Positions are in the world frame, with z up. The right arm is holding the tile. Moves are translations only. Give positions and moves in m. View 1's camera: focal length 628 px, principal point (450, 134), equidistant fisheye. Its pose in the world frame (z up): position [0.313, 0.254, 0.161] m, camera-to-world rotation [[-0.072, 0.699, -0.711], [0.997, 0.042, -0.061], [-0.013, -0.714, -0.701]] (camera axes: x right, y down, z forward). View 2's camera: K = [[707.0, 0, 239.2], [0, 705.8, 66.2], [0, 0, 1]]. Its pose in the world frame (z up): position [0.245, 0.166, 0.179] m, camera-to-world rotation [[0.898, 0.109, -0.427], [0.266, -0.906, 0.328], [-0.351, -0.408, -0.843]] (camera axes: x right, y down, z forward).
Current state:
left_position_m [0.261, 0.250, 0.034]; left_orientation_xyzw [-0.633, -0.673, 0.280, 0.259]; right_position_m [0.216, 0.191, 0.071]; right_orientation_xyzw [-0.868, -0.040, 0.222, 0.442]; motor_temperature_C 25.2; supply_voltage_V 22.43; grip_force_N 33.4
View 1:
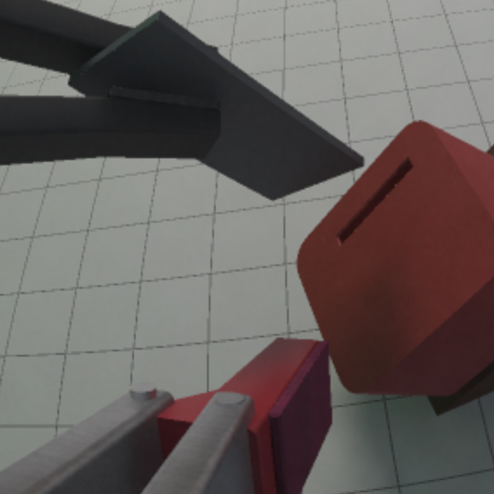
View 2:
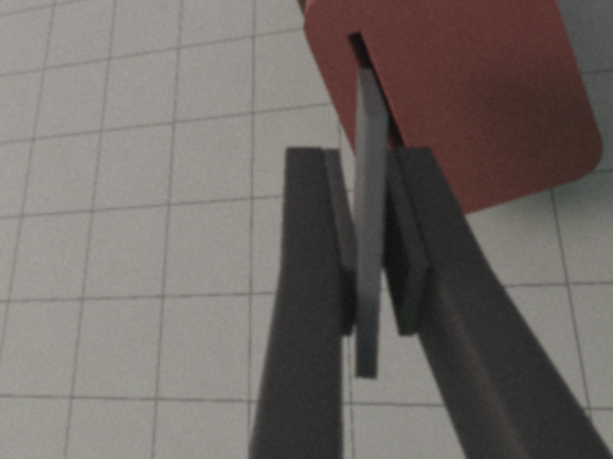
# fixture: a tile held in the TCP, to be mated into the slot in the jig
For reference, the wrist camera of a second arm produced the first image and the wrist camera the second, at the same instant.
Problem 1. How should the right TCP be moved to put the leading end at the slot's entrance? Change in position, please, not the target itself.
[-0.001, 0.015, -0.009]
